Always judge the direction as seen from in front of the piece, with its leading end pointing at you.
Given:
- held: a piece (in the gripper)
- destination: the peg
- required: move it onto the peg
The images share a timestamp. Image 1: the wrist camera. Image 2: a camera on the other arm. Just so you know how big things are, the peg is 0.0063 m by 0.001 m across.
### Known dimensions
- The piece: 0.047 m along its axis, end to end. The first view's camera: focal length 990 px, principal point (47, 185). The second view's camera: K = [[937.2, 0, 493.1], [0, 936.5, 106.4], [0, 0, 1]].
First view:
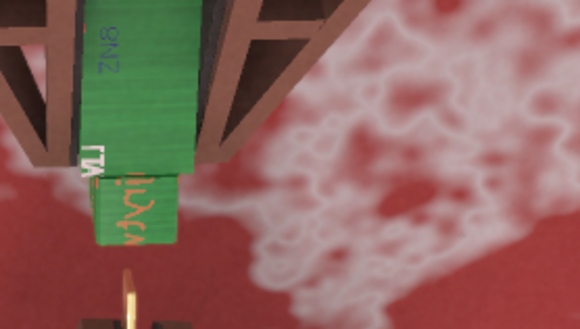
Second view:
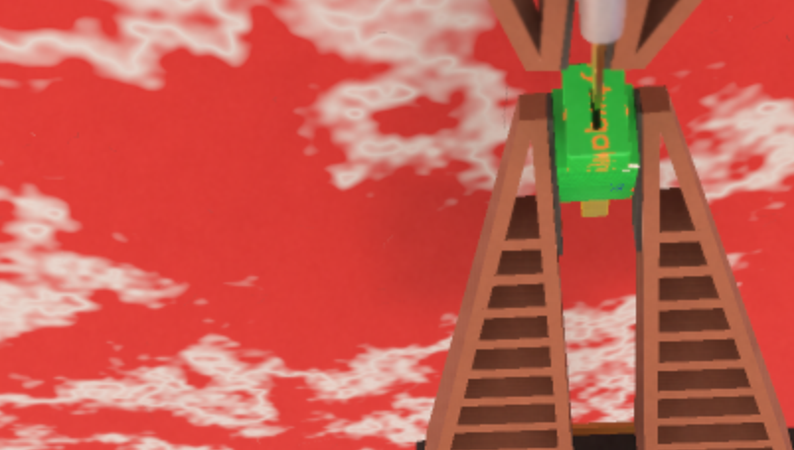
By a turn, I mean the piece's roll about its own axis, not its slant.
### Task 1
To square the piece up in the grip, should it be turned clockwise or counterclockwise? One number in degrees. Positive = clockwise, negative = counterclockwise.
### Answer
0
